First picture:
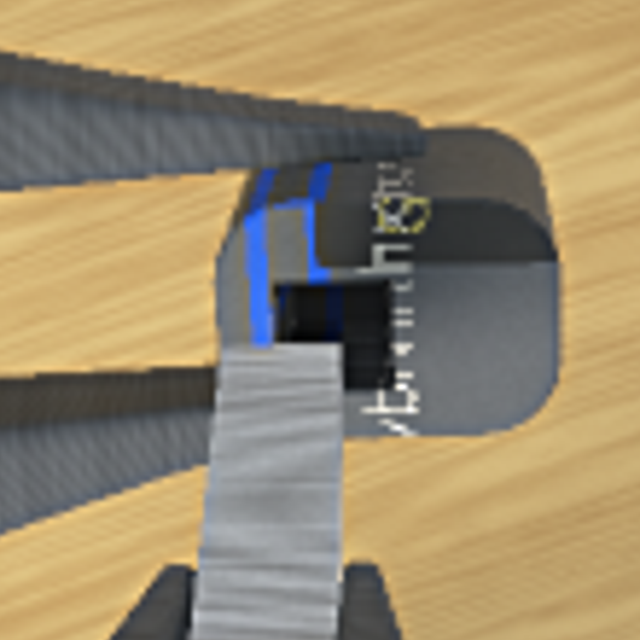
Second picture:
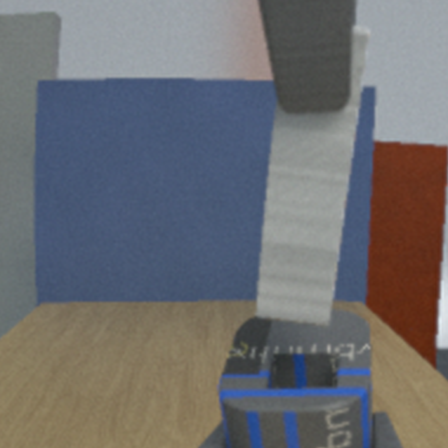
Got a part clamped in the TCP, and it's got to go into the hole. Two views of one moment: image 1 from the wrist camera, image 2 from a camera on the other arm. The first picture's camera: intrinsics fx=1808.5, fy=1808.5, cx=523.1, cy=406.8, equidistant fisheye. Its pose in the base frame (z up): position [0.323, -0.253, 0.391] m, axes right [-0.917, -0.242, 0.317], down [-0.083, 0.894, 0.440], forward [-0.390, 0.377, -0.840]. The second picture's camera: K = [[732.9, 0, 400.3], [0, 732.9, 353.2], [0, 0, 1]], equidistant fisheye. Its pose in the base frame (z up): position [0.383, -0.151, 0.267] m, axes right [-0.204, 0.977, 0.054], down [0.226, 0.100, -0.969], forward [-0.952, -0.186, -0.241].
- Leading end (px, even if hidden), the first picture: (283, 391)
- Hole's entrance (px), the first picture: (334, 337)
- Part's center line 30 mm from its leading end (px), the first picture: (273, 599)
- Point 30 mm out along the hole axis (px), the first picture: (315, 470)
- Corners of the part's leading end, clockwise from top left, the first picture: (228, 347), (334, 345), (337, 434), (234, 436)
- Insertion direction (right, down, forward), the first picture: [-0.04, -0.40, 0.92]
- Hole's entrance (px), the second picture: (303, 368)
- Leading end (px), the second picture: (295, 308)
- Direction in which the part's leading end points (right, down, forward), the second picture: [-0.15, 0.88, 0.46]
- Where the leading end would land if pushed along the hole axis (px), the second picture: (302, 381)
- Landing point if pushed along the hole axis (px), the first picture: (294, 339)

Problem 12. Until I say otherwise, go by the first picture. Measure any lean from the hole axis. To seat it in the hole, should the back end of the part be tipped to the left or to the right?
left

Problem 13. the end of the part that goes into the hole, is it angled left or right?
left

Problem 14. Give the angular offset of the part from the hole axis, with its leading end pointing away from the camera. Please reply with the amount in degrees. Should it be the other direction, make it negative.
-9

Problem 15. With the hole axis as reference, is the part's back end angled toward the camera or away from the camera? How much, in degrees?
Away, 9°

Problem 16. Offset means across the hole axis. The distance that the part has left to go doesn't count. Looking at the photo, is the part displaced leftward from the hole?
Yes

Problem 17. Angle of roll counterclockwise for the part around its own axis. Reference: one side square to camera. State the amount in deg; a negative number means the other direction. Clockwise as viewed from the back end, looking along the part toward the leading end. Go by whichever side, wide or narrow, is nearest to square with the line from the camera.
5

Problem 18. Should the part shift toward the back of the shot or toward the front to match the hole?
Toward the front

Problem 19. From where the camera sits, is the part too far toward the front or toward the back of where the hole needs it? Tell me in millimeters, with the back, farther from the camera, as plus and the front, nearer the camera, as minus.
+0.9 mm

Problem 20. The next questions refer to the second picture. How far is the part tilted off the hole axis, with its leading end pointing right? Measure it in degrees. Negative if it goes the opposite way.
-10

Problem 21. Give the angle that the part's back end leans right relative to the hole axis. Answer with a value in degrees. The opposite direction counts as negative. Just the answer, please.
10

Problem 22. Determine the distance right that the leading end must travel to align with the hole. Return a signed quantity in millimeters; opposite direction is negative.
0.4
